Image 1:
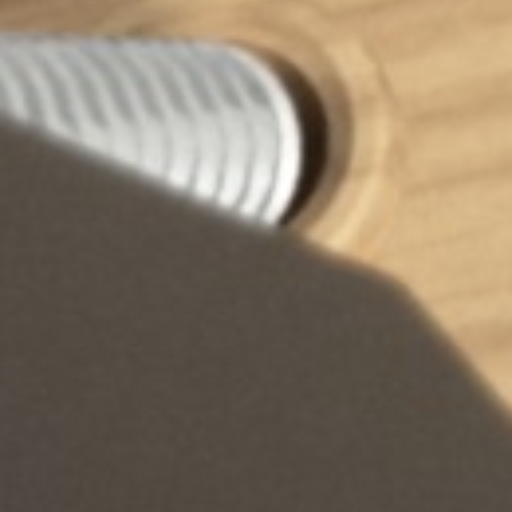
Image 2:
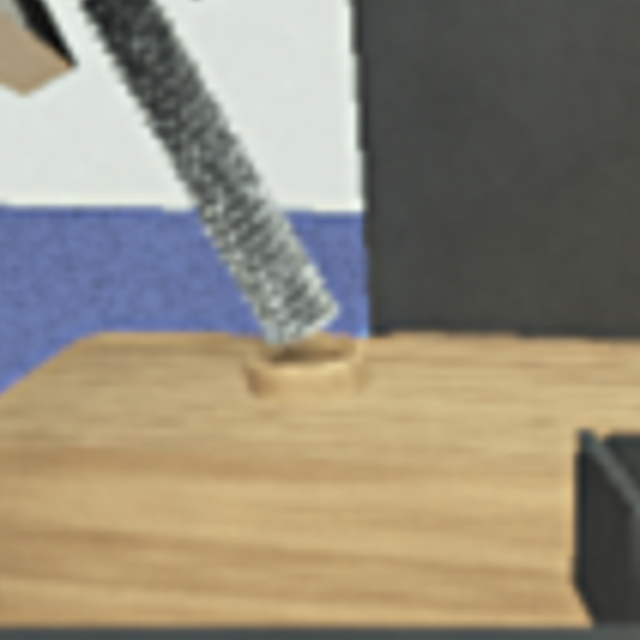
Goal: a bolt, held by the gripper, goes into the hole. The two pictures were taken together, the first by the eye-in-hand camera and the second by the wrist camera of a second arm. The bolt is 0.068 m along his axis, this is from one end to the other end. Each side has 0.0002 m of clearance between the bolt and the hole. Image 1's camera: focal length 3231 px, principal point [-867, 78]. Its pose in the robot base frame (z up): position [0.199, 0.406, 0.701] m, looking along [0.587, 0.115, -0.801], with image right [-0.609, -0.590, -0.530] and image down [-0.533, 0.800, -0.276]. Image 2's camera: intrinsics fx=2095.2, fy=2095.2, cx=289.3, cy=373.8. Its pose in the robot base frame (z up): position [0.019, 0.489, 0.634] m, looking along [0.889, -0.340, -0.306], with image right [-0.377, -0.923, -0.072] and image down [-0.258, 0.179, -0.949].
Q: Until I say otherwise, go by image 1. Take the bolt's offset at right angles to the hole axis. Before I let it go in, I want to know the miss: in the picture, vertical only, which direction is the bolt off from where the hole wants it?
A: Down

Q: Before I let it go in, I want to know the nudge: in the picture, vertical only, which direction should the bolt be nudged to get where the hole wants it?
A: Up

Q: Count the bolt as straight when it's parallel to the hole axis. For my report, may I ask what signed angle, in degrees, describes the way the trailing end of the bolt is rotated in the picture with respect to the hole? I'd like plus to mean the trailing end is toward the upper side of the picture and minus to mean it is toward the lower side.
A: -10°

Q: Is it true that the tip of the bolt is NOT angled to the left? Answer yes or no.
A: yes

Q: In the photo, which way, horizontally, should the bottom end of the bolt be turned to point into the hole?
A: Left
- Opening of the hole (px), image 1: [206, 137]
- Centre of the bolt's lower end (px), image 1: [208, 148]
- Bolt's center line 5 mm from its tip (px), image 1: [139, 148]
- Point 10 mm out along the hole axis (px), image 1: [145, 77]
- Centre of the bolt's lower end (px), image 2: [305, 327]
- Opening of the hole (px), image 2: [306, 350]
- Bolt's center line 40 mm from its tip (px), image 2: [144, 48]
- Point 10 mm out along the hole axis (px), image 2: [300, 274]
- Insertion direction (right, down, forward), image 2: [0.07, 0.95, 0.31]
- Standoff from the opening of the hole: 4 mm
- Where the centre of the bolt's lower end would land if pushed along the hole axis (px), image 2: [307, 354]
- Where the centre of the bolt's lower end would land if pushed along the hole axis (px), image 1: [229, 168]
